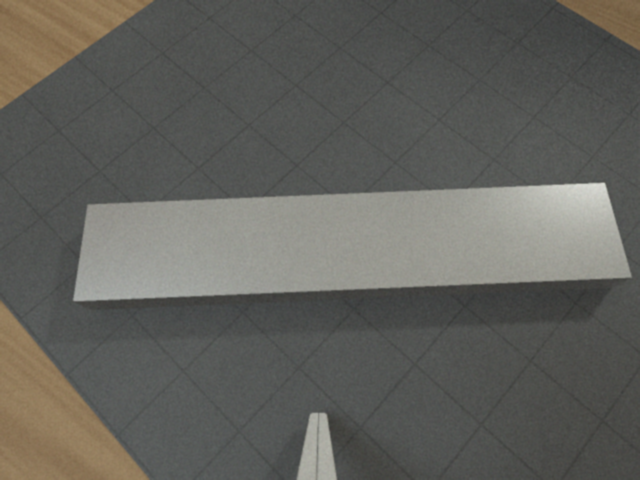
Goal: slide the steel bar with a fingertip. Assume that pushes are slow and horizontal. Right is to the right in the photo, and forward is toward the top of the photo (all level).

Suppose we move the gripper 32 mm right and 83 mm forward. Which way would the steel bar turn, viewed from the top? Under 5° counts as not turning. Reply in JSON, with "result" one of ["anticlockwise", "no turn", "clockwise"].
{"result": "anticlockwise"}

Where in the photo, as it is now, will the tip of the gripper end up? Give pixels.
[401, 192]

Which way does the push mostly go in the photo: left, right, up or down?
up

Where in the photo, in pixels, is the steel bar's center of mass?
[349, 246]
